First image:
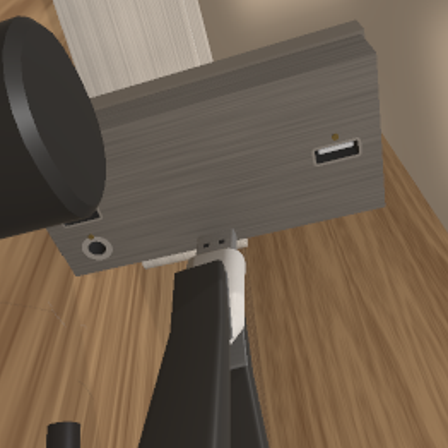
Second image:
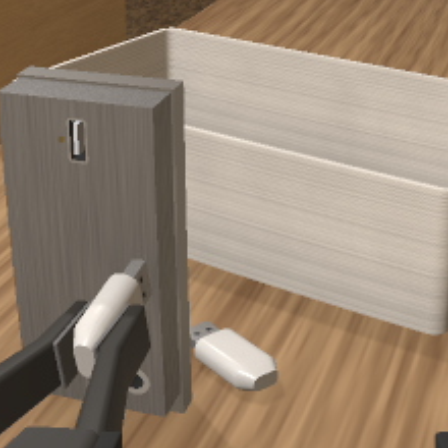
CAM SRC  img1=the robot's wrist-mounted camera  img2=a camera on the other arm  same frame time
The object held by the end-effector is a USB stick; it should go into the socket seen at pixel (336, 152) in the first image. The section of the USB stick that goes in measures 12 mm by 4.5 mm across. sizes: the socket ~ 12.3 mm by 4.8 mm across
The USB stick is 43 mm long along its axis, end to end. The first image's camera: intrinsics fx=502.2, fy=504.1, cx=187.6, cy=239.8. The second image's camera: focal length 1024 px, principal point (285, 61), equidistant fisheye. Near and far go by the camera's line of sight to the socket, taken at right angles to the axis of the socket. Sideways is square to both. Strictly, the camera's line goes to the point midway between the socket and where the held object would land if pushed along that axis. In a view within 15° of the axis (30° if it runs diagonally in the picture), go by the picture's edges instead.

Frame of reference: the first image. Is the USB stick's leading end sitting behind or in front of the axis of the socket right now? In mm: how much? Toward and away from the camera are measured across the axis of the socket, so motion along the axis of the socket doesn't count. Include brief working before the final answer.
The first image: tip at (217, 236), socket at (336, 152)
The second image: tip at (142, 276), socket at (77, 141)
Let g be the gap along the axis, d the offset away from the first image's camera, and s the offset to the right in the first image
s ≈ -40.4 mm
In the first image it looks 8.4 mm out along the axis: 0.55 g + 0.81 d + 0.2 s = 8.4
In the second image it looks 11.0 mm out along the axis: 0.54 g - 0.63 d - 0.55 s = 11.0
Solving: g = 1.7 mm, d = 19.2 mm
Answer: 19.2 mm behind
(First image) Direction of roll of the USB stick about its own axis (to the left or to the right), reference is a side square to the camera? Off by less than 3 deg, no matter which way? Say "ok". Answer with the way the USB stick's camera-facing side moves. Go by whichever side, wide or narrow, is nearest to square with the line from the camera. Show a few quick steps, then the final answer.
Across its tip, its midline runs from (200, 241) to (235, 232)
Square to the camera, that would run from (198, 235) to (236, 238)
So it's rolled about 23° to the left
Answer: left
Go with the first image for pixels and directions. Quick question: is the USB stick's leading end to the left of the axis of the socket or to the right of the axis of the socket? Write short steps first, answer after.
Tip at (217, 236), socket at (336, 152)
Gap along the axis ≈ 1.6 mm
Pushed straight in, it lands at (217, 233)
Its miss has a component of 134.2 px to the left
Scale that way ≈ 3.32 px/mm
Offset = 134.2 / 3.32 = 40.4 mm
Answer: left
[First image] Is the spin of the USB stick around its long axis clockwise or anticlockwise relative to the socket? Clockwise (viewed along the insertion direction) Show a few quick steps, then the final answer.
Across its tip, its midline runs from (200, 241) to (235, 232)
Matched to the socket, that would run from (199, 239) to (235, 233)
So it's rolled about 6° anticlockwise
Answer: anticlockwise
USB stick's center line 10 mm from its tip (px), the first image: (215, 258)
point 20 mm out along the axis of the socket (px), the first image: (354, 191)
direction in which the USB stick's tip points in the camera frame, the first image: [0.09, -0.66, 0.75]
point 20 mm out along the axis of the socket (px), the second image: (46, 166)
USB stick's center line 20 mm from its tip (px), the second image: (117, 314)
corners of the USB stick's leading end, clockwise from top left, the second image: (131, 259), (145, 259), (152, 293), (138, 292)
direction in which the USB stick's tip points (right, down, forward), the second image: [0.24, -0.36, 0.90]
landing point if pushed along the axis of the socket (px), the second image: (144, 274)
